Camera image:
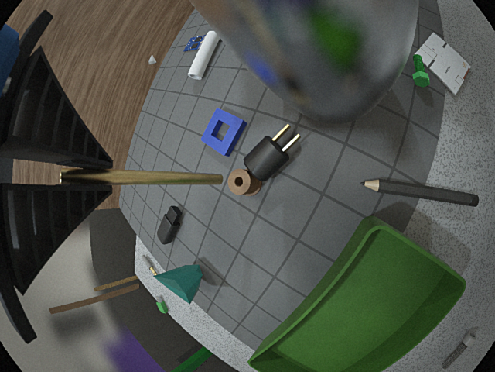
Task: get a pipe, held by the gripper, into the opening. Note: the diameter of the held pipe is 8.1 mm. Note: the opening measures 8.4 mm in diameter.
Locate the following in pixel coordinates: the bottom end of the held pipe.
(219, 179)
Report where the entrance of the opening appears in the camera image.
(238, 181)
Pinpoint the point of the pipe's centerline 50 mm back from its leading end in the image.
(154, 177)
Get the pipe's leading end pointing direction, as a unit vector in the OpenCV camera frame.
[0.64, -0.01, 0.77]
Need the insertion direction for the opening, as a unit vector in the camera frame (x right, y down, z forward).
[0.48, 0.01, 0.88]
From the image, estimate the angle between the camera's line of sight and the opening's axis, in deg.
31.7 degrees
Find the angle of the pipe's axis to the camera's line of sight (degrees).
48.6 degrees
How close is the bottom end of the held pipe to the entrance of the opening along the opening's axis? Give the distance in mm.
28.1 mm
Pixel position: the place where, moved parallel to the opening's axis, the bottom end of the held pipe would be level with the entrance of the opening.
(239, 180)
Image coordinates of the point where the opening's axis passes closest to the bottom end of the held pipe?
(218, 180)
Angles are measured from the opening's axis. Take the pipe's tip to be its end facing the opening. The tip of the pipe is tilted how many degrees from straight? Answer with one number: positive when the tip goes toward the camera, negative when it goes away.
+10.9°
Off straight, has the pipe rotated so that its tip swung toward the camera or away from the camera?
Toward the camera
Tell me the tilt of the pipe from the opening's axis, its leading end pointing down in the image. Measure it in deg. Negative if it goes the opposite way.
-1.4
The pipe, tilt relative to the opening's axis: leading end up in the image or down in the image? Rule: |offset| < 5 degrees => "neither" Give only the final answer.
neither
